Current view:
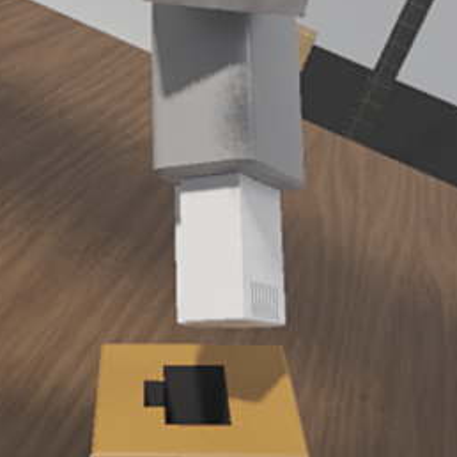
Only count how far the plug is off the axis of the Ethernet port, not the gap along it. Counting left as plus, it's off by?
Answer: -4 mm
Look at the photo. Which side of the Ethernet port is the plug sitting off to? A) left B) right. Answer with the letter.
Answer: B
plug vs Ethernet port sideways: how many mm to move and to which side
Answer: 4 mm, left
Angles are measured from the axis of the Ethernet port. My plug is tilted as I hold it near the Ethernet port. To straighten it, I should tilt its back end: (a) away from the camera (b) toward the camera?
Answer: b
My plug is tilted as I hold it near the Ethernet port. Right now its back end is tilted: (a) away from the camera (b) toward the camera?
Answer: a
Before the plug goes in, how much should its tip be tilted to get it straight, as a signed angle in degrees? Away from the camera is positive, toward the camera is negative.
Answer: +32°
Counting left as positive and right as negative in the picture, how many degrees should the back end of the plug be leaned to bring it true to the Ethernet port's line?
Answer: -3°
